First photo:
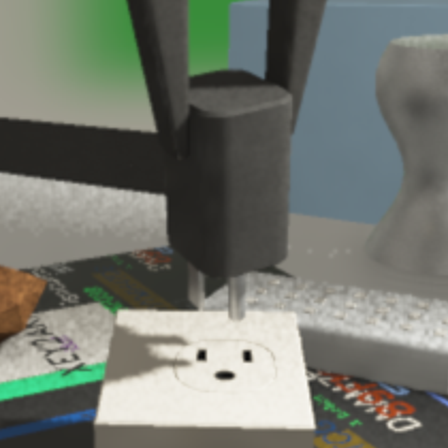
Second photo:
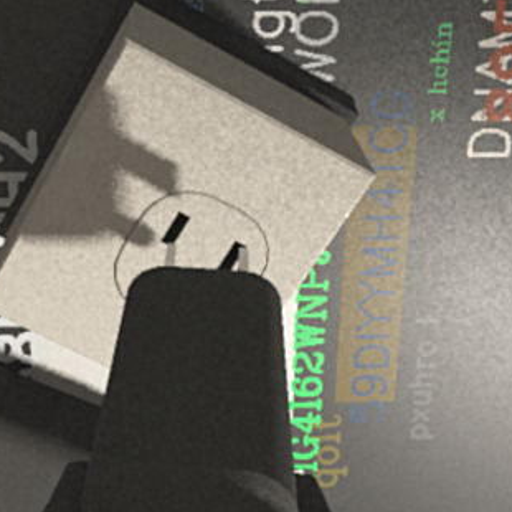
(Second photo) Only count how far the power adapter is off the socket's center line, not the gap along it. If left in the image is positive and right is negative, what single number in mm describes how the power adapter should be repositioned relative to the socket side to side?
+2.7 mm
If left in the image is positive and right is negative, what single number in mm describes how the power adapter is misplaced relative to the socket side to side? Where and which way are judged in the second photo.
-2.7 mm
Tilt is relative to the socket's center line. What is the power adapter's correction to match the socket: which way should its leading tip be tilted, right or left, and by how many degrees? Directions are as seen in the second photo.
Left, 4 degrees
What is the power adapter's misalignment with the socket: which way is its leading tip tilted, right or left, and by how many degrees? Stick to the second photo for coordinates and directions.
Right, 4 degrees
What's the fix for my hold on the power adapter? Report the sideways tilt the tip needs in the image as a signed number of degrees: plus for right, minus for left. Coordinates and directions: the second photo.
-4°
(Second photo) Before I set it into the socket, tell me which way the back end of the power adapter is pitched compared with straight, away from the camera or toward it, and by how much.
Away from the camera by 3°
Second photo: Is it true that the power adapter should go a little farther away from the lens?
Yes
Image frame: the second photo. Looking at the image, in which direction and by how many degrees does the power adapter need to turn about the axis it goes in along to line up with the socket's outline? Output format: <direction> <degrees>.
clockwise 28
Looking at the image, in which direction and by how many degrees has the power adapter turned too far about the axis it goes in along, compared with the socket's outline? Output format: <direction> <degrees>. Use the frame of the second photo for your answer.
counterclockwise 28
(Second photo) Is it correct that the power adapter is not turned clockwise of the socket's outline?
Yes
